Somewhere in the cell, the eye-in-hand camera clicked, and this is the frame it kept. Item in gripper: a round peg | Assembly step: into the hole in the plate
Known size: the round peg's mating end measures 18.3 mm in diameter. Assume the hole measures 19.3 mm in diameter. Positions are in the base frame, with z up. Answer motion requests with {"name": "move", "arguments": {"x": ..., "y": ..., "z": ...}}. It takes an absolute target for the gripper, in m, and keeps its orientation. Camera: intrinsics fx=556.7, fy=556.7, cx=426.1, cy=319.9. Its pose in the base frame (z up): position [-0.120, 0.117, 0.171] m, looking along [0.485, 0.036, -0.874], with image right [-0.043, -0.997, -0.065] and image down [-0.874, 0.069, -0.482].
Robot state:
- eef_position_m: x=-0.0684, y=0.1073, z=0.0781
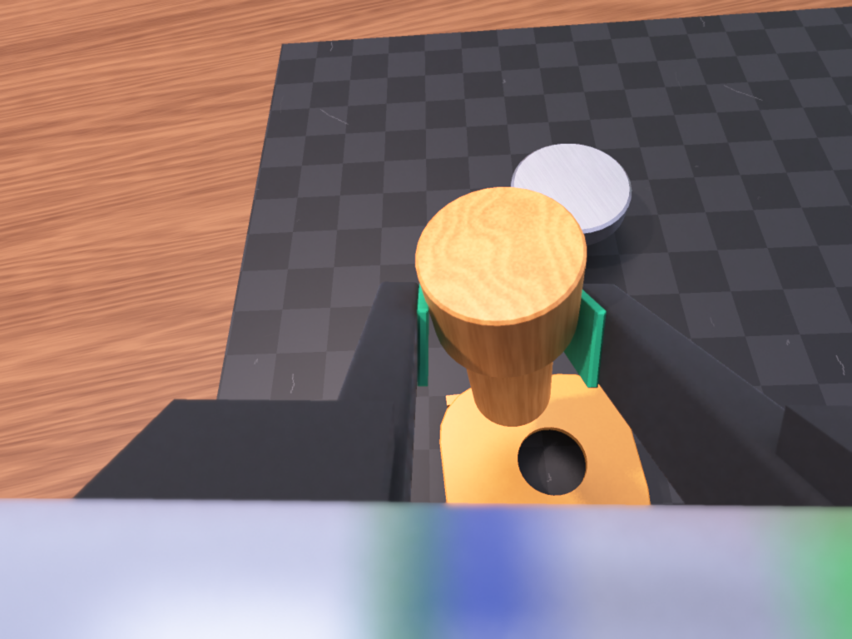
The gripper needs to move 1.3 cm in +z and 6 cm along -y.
{"name": "move", "arguments": {"x": -0.0684, "y": 0.0473, "z": 0.0911}}
